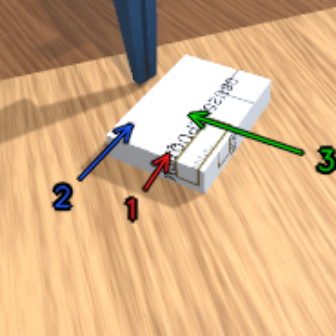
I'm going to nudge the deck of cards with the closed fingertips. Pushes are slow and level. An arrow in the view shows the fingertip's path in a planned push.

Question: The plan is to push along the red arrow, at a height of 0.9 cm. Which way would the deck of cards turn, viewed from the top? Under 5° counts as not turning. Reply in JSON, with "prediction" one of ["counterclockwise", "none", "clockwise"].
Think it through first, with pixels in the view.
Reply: The push goes from (145, 189) to (168, 155).
In the view, it goes mostly up.
The center of mass is at (194, 116).
The push's line passes through the center of mass.
Pushing up, through the center of mass, slides it with almost no turn.
Answer: {"prediction": "none"}
